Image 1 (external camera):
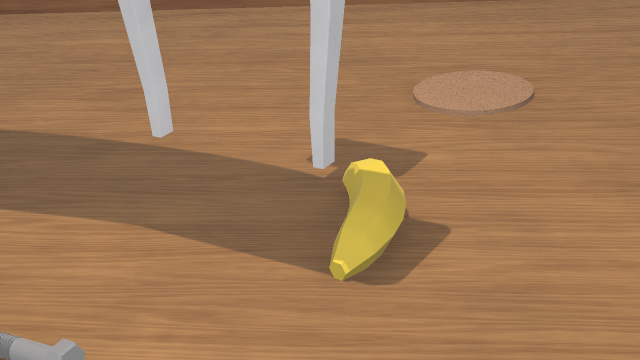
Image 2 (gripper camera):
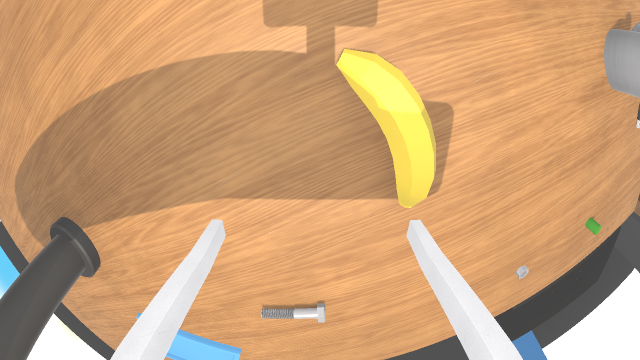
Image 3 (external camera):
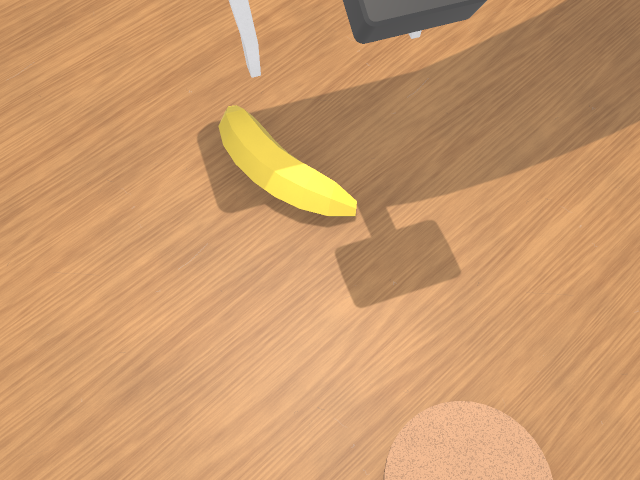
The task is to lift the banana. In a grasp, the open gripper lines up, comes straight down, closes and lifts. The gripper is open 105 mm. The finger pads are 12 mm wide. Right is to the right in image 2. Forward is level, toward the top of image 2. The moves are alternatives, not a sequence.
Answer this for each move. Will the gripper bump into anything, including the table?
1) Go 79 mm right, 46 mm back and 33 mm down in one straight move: No.
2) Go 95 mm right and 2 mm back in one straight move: No.
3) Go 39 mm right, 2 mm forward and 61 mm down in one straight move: Yes.
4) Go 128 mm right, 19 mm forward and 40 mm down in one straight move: Yes.
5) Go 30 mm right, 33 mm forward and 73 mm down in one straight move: Yes.
